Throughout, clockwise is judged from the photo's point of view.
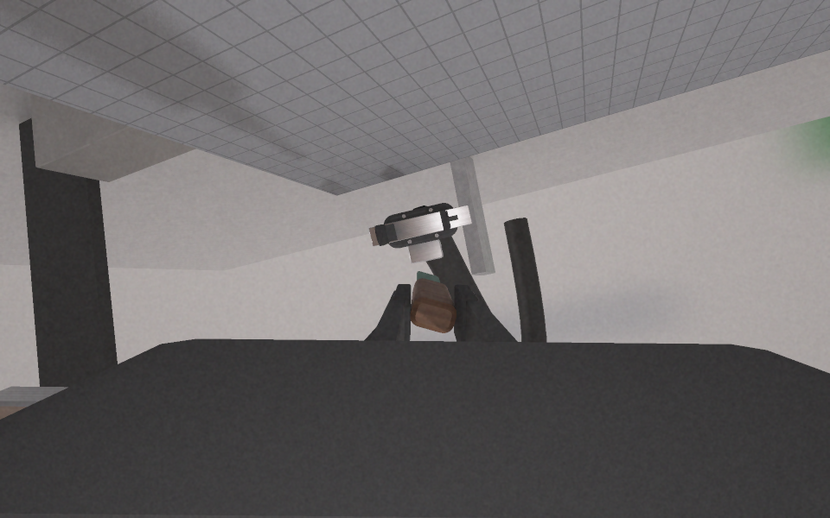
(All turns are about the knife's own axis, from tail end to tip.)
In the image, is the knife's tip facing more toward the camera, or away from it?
Away
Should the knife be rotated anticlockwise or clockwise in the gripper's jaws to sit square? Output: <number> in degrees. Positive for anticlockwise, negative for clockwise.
+15
